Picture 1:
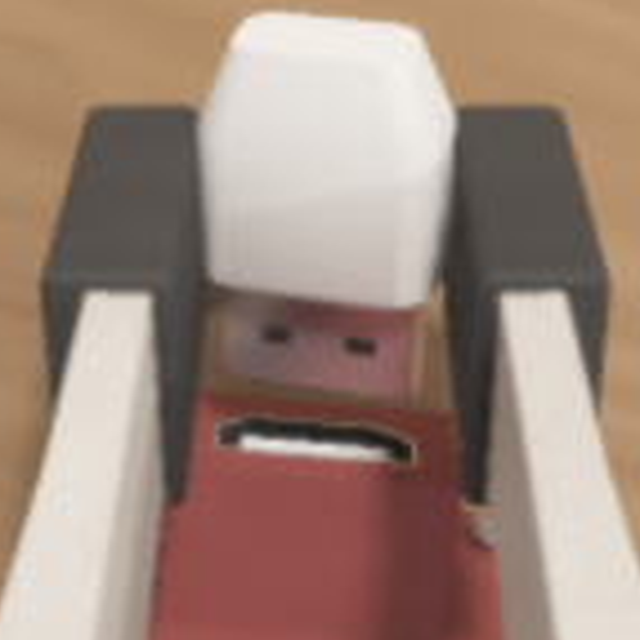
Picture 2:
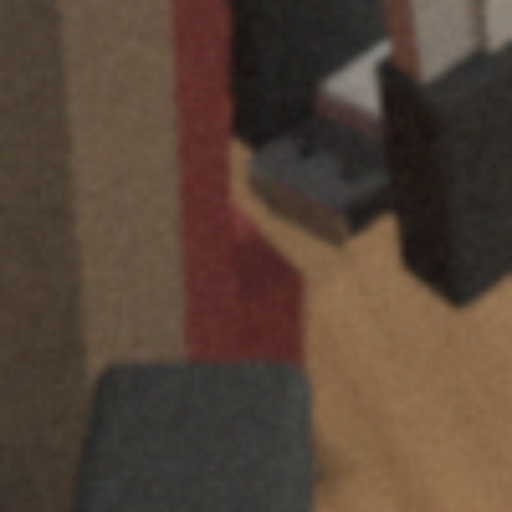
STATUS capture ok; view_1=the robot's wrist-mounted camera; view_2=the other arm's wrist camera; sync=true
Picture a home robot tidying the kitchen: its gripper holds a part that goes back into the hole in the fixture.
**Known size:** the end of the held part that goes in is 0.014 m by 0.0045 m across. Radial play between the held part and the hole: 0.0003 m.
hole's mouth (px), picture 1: [315, 438]
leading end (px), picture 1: [326, 373]
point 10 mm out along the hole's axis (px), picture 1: [330, 320]
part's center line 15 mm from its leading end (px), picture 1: [326, 194]
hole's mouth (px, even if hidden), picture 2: [231, 254]
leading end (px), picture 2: [296, 212]
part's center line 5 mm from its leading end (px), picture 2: [341, 180]
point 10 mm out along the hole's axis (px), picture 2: [331, 210]
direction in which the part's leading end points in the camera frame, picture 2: [-0.74, 0.57, -0.35]
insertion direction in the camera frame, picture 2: [-0.82, 0.42, -0.40]
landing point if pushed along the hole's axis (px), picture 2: [231, 241]
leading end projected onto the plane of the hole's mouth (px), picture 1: [316, 449]
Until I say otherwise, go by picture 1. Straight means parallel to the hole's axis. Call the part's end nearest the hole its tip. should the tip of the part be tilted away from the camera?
no
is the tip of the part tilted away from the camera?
yes
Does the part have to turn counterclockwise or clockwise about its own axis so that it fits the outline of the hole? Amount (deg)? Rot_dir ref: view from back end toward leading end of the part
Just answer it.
15.0° counterclockwise
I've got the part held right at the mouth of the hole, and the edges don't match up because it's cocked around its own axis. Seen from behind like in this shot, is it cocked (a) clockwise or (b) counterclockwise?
a
